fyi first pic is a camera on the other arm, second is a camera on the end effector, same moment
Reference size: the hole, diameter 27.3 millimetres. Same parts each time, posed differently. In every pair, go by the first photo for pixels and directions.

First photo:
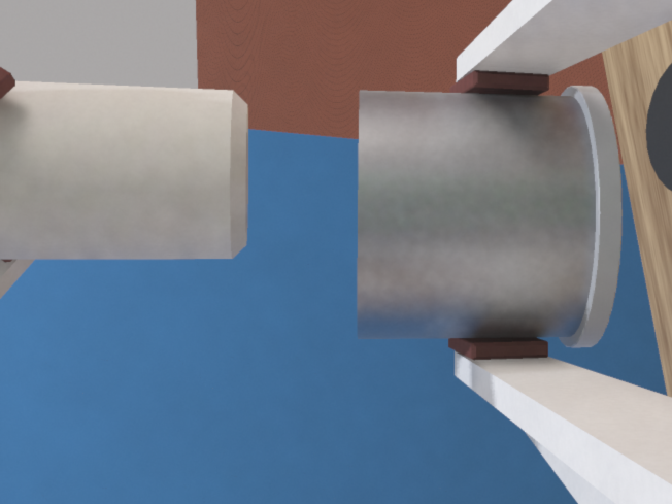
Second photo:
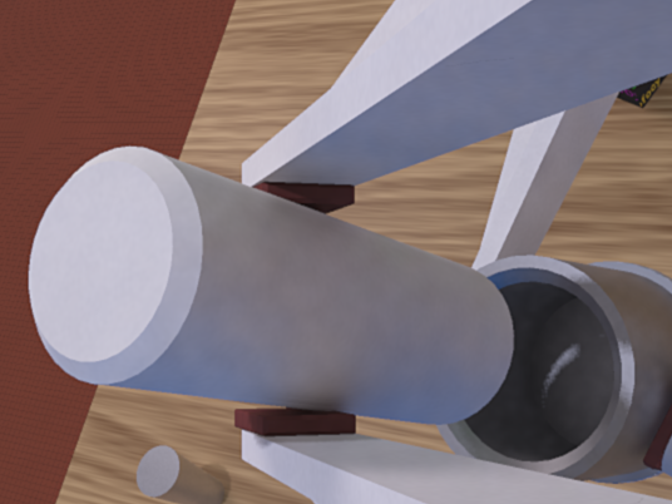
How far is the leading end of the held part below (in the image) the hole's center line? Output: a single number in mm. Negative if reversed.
-5.4
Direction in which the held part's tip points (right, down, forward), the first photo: [0.97, 0.01, 0.25]

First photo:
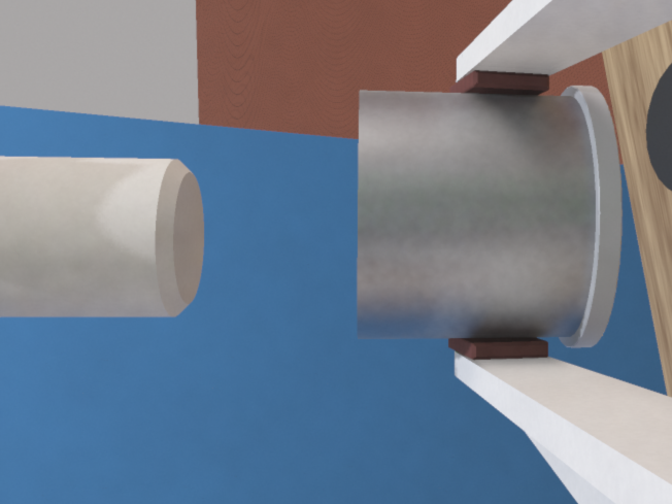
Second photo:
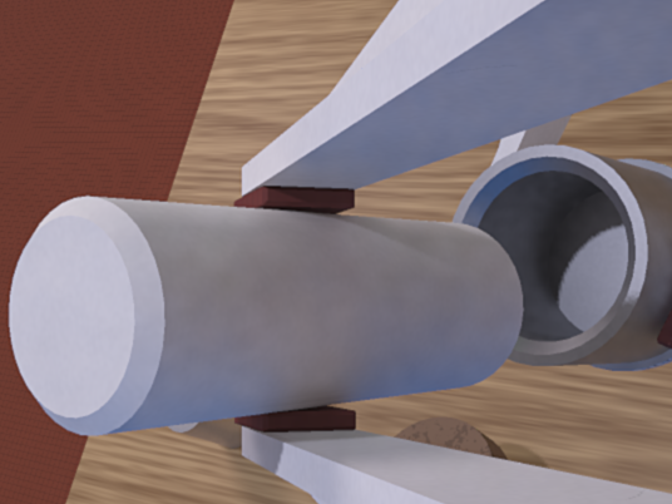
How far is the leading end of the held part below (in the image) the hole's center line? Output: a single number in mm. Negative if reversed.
3.5
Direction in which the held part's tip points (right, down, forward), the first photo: [1.00, 0.01, 0.10]

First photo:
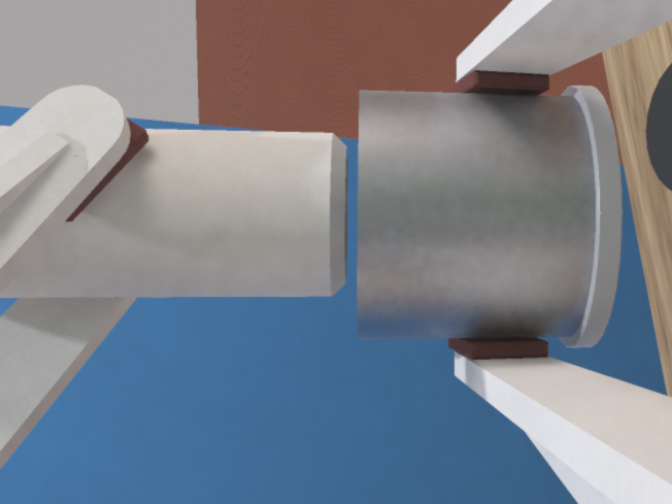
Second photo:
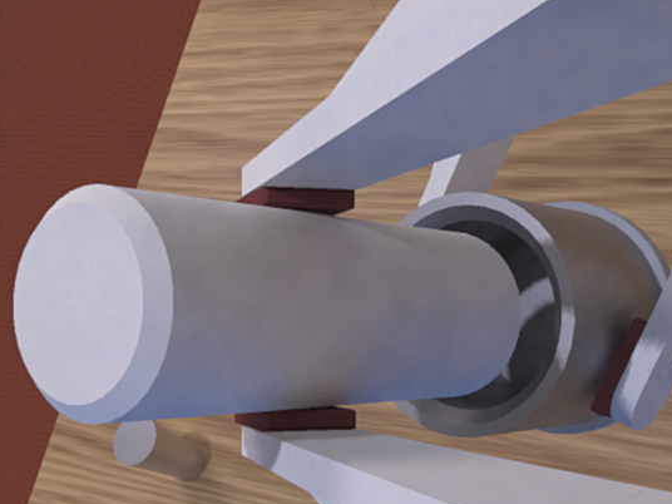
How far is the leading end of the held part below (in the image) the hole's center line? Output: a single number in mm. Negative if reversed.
0.0
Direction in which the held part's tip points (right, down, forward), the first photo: [0.99, 0.01, 0.14]

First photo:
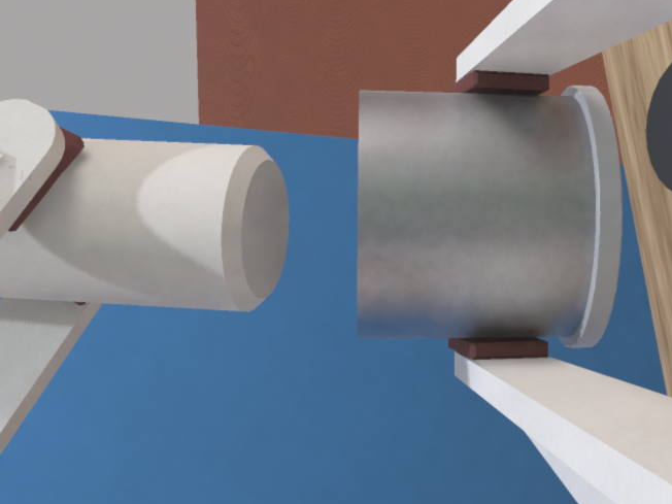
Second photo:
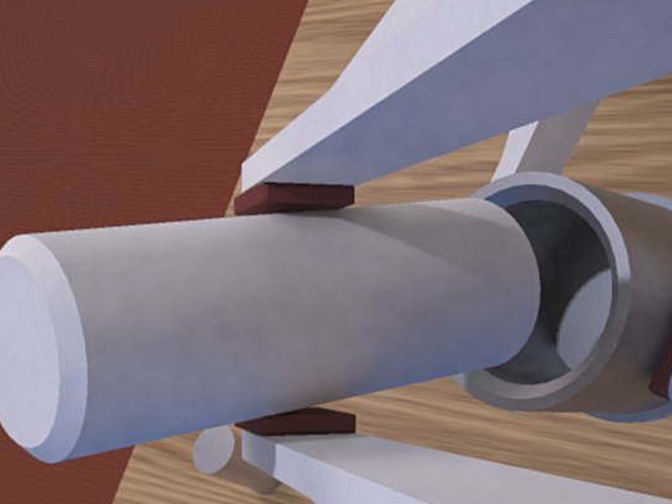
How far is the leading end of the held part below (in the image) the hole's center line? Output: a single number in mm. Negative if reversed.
2.1
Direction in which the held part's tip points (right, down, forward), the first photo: [0.99, 0.05, -0.09]

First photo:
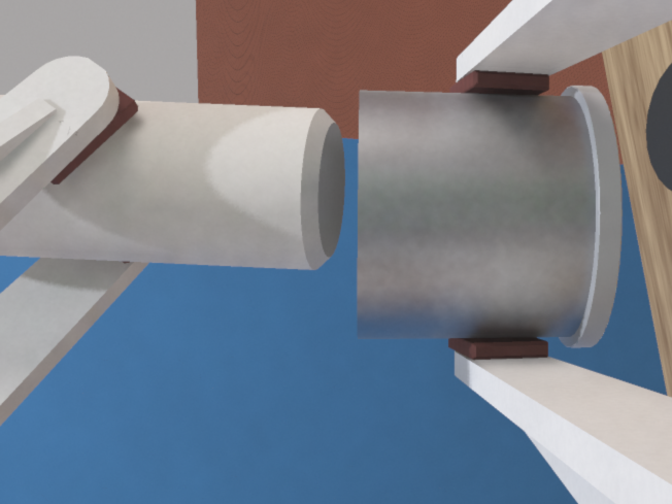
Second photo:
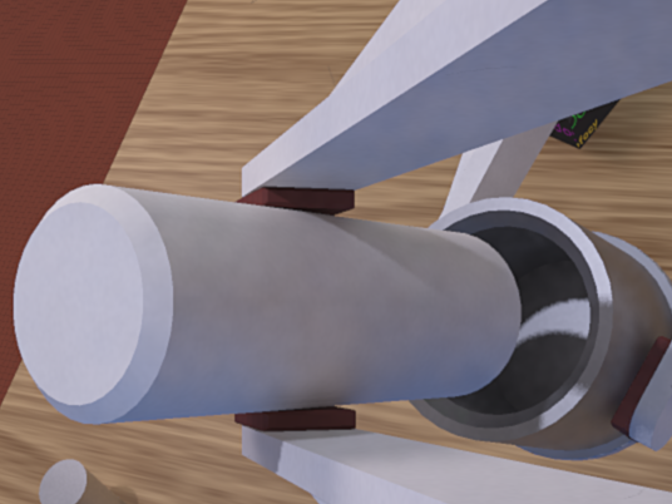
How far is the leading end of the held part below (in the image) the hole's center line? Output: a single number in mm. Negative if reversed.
-3.5
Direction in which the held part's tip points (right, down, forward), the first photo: [1.00, 0.04, -0.02]
